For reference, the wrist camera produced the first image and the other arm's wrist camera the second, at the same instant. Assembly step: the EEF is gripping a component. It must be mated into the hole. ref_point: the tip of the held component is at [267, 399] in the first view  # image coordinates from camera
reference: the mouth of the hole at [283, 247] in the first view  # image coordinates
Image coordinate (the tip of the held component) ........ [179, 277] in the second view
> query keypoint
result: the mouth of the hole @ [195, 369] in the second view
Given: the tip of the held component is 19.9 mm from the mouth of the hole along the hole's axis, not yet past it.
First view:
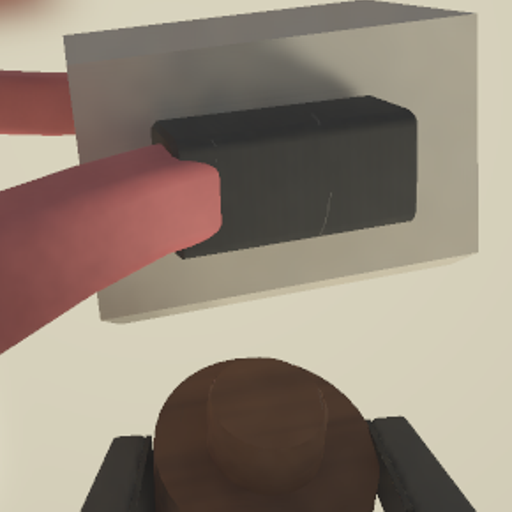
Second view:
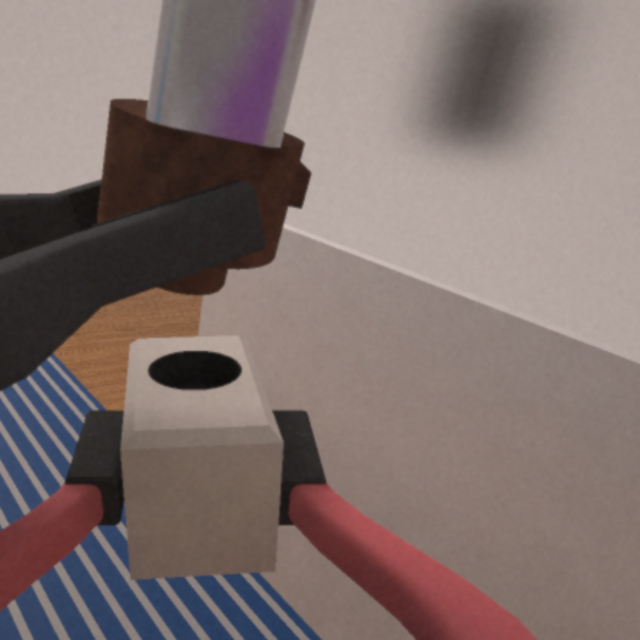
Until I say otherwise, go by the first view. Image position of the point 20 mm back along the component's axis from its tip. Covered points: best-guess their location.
[259, 502]

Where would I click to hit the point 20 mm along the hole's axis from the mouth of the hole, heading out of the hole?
[293, 381]

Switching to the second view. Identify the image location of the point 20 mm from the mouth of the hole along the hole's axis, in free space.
[193, 269]

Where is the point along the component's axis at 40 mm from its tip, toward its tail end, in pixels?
[228, 17]

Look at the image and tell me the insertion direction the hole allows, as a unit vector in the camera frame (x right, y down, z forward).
[0.00, 0.89, 0.45]

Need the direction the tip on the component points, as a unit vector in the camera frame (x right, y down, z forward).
[-0.20, 0.85, 0.48]

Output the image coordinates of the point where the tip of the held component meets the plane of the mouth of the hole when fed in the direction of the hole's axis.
[182, 379]

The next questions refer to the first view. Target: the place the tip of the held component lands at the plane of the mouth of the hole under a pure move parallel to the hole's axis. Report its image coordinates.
[256, 262]

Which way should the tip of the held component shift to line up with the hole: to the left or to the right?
right

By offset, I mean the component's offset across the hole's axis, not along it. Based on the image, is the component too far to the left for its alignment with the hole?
Yes

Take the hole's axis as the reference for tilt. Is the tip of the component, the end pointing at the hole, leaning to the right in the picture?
Yes

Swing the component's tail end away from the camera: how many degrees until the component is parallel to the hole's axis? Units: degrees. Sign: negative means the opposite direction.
-10

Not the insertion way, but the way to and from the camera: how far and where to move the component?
3.9 mm farther from the camera

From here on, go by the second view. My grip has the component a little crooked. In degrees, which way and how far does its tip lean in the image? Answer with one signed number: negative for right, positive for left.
11°

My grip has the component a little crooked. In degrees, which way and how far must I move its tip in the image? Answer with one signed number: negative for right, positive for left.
-11°

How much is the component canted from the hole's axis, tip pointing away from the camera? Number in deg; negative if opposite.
3

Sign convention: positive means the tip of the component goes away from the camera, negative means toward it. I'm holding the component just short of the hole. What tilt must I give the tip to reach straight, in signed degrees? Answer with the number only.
-3
